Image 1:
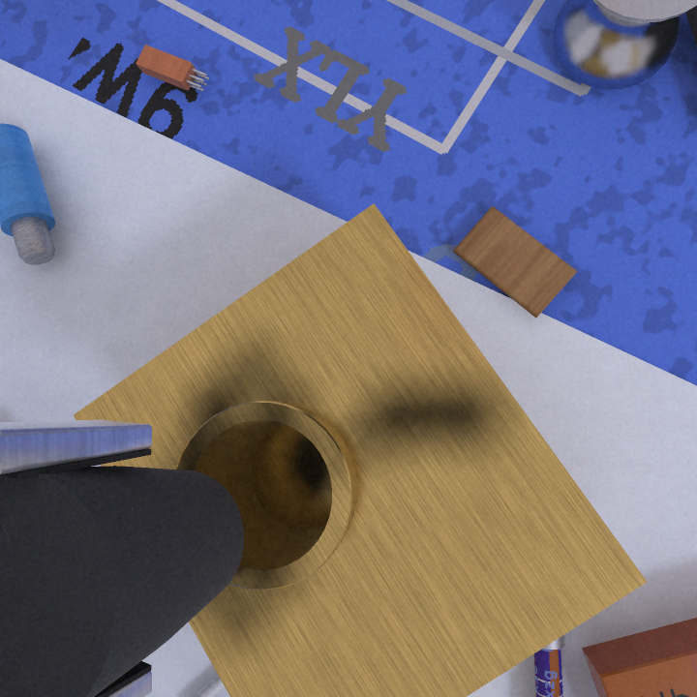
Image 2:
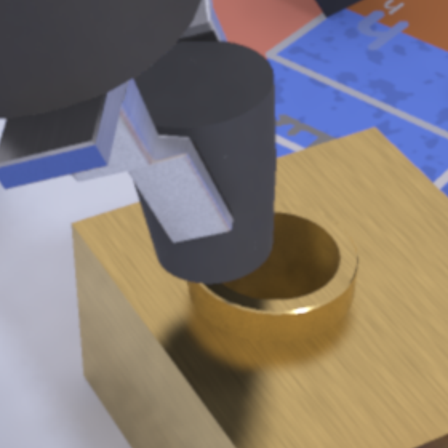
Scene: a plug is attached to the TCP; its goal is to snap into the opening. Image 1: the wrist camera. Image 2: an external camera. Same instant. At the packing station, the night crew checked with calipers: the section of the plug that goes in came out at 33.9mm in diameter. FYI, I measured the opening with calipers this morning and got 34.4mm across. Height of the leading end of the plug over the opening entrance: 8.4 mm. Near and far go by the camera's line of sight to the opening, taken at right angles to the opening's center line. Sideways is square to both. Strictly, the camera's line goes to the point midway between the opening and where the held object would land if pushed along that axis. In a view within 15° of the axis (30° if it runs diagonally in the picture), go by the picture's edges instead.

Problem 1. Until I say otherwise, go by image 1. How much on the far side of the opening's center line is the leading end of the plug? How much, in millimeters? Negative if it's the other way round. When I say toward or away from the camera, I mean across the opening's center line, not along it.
17
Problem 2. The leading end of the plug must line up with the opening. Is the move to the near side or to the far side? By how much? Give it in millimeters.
17 mm to the near side
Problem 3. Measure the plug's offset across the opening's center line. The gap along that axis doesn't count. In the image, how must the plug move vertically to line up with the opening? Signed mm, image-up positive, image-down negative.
+1 mm
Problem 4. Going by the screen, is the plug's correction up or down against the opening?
The correction is up on the screen.
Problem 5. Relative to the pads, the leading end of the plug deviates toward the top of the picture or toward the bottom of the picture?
down
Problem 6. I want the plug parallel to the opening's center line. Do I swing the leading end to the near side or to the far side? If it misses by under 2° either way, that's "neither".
far side
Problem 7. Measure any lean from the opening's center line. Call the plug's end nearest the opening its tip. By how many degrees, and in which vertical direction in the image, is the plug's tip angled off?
4° down
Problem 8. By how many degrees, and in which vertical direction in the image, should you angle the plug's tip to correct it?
4° up
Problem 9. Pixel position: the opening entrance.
(259, 494)
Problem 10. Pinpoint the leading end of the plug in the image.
(184, 536)
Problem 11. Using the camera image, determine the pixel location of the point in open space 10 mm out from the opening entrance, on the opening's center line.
(245, 500)
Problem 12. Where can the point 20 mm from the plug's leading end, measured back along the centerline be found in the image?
(125, 557)
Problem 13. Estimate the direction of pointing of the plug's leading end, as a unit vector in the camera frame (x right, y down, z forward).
[0.25, 0.13, 0.96]
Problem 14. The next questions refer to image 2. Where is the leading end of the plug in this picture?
(214, 245)
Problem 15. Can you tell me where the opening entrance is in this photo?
(273, 254)
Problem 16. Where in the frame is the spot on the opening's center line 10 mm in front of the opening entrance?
(275, 223)
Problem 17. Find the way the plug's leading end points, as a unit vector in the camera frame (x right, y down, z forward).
[0.08, 0.70, 0.71]
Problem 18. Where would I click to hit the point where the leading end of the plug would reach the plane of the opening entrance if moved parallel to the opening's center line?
(213, 271)
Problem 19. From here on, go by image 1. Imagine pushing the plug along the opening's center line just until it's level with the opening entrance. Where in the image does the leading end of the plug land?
(199, 528)
